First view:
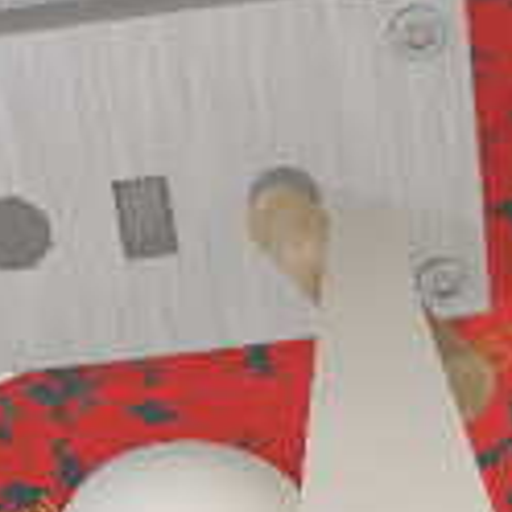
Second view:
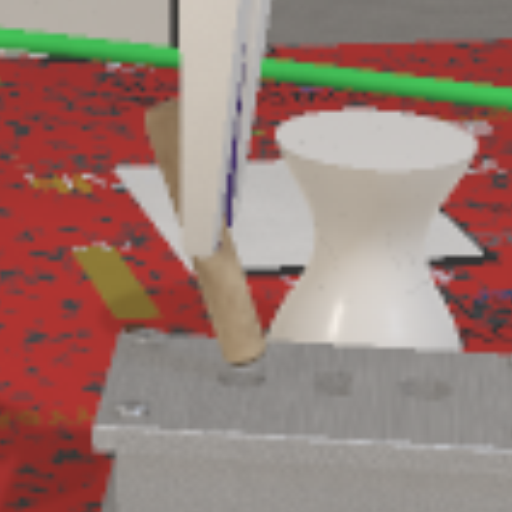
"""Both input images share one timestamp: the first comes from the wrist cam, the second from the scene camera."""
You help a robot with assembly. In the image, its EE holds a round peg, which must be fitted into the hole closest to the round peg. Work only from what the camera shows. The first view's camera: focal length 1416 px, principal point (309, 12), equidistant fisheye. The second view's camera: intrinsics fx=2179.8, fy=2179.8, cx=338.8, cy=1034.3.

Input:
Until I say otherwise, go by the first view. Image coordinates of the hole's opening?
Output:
(283, 200)

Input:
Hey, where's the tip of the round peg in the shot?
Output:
(274, 212)

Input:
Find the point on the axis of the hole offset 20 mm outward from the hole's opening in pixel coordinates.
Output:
(294, 283)

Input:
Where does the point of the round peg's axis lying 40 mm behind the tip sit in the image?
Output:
(456, 391)

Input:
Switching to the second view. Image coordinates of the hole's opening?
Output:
(240, 378)

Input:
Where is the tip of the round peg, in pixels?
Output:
(248, 359)

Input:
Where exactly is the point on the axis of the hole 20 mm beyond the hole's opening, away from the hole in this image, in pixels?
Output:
(243, 257)

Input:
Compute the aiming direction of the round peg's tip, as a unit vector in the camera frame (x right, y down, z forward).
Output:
[0.29, 0.78, 0.55]

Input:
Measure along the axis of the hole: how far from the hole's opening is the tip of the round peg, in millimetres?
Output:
3 mm

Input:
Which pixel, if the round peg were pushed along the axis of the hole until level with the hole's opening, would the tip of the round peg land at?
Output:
(247, 379)

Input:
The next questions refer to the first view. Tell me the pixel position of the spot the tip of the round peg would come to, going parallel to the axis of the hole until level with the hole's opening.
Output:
(273, 200)

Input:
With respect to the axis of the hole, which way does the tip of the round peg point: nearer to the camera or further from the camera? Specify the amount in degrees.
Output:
nearer, 2 degrees

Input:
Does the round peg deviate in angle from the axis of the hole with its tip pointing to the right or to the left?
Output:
left

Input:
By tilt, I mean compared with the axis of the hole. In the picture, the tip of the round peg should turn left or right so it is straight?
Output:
right

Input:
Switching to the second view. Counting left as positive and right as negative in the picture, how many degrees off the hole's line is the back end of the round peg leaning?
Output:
20°
